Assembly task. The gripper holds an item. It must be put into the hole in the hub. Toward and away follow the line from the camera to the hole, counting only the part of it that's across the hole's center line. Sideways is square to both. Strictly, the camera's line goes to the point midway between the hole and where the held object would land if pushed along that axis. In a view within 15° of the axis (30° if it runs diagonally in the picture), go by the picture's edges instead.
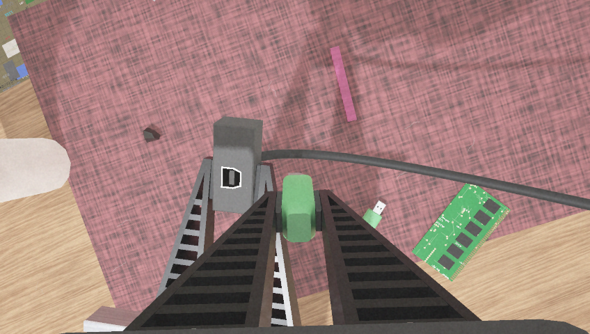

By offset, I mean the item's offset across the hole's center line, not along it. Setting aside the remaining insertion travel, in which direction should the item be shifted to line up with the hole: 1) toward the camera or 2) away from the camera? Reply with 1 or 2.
2

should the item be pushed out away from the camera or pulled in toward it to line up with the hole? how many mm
pushed out away from the camera, 14.0 mm

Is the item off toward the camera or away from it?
toward

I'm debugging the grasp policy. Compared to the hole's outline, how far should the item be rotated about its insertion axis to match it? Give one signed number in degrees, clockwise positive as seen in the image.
6°

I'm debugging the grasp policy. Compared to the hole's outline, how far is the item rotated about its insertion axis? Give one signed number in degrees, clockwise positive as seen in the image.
-6°

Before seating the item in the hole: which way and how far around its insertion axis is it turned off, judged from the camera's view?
counterclockwise 6°

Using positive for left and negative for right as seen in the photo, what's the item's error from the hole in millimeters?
-24.8 mm

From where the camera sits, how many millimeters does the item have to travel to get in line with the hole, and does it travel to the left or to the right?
24.8 mm, to the left

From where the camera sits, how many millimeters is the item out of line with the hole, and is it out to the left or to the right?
24.8 mm, to the right

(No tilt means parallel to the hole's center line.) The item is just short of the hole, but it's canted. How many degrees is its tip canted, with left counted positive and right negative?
+7°

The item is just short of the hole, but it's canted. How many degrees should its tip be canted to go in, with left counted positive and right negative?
-7°
